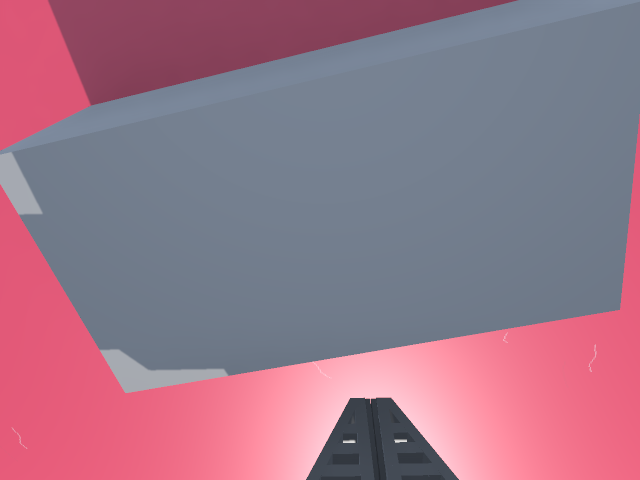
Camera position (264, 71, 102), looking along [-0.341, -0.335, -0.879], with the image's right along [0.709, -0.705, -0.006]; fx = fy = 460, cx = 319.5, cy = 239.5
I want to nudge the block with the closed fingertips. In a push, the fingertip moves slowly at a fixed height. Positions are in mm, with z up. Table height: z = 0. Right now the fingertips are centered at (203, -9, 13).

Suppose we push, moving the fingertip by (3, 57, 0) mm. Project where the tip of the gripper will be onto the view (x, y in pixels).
(212, 272)

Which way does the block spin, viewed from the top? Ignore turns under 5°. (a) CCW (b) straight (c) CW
c

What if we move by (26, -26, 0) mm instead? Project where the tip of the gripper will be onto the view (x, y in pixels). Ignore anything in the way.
(504, 407)
